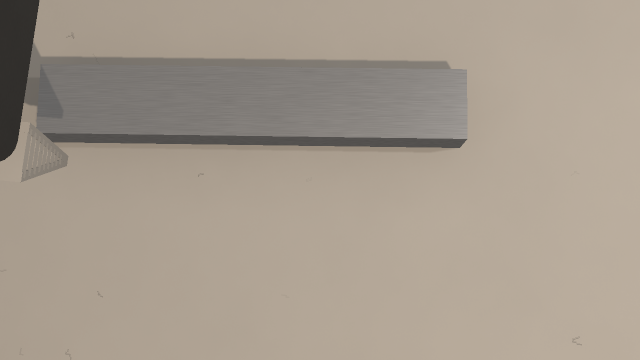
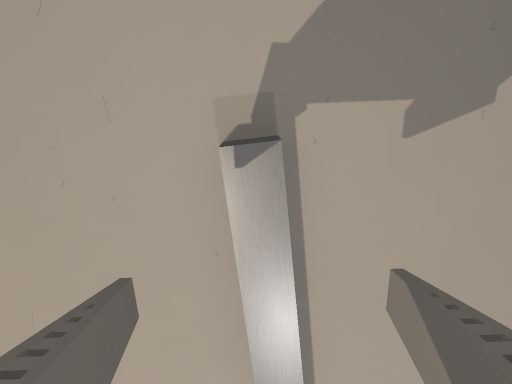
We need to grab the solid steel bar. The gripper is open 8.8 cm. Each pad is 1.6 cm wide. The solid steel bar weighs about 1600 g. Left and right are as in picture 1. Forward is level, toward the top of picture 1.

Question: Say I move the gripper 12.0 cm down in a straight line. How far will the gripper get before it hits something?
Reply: About 10.8 cm
